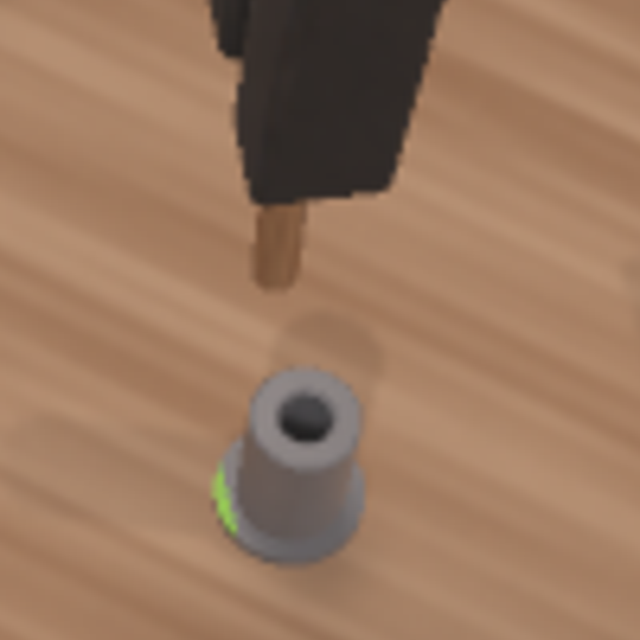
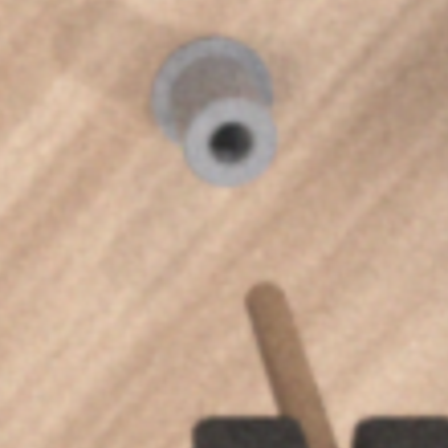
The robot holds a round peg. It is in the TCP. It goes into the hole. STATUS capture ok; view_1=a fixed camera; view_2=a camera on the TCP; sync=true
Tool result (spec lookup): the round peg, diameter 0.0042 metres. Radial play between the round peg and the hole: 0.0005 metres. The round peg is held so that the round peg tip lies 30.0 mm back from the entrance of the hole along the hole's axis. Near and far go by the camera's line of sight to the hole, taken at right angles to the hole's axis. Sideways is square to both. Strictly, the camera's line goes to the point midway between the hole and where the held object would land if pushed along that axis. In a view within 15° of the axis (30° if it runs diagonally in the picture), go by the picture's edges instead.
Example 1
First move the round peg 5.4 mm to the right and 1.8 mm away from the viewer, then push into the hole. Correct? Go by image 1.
Yes. It's already straight, so go ahead.
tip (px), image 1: [275, 271]
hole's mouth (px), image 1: [306, 416]
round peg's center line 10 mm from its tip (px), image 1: [282, 215]
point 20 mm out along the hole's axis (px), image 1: [327, 318]
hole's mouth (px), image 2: [231, 144]
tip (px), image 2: [265, 300]
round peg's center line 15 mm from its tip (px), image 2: [288, 372]
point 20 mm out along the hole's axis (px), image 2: [256, 211]
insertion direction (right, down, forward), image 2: [0.00, -0.46, 0.89]
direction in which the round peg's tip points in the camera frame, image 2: [0.00, -0.49, 0.87]
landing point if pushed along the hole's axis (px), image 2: [226, 190]
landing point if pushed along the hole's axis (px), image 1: [247, 422]

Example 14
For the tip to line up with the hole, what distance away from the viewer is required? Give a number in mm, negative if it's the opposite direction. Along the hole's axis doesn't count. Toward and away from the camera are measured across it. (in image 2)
-5.1

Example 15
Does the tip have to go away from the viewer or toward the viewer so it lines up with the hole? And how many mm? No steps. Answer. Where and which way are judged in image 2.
5.1 mm toward

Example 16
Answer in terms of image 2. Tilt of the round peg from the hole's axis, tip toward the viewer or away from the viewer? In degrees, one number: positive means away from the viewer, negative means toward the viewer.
-2
